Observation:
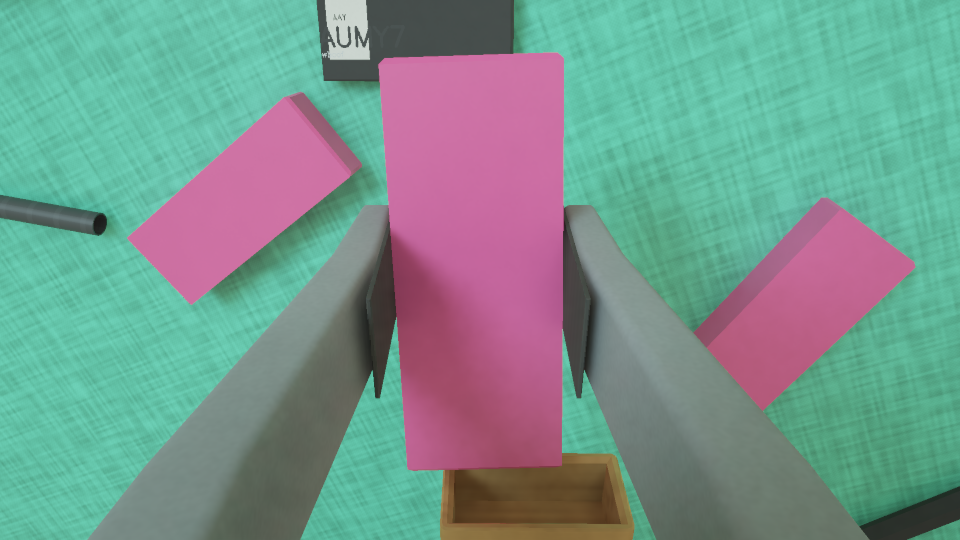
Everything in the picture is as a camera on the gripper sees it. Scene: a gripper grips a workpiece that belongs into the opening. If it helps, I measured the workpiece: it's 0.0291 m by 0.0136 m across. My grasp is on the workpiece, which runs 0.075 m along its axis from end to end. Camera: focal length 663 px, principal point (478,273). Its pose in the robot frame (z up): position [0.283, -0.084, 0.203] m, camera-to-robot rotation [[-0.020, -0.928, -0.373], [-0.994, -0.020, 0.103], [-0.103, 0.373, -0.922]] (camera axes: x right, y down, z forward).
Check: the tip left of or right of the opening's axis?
left

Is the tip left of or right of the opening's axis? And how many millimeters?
left, 10 mm

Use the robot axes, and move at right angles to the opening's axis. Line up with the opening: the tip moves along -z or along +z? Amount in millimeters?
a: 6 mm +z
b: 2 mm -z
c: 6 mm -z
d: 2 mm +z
a

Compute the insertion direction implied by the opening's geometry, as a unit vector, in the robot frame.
[-0.99, 0.04, -0.10]

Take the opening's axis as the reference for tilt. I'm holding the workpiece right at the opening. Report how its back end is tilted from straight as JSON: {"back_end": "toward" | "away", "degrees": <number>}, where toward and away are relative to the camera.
{"back_end": "away", "degrees": 11}

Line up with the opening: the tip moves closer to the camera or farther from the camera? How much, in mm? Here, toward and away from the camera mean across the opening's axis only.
closer, 6 mm

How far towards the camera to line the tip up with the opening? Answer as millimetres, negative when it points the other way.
6

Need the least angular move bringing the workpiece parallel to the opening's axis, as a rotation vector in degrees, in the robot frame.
[0, -11, -3]

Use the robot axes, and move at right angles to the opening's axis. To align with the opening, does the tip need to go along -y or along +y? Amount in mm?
-y, 10 mm

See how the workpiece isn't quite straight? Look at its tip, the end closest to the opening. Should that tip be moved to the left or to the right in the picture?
Left
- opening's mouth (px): (533,487)
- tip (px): (484,452)
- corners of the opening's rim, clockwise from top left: (455,458), (607,459), (621,520), (452,519)
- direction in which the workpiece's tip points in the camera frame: [0.03, 0.96, 0.29]
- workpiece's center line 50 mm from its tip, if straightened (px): (488,220)
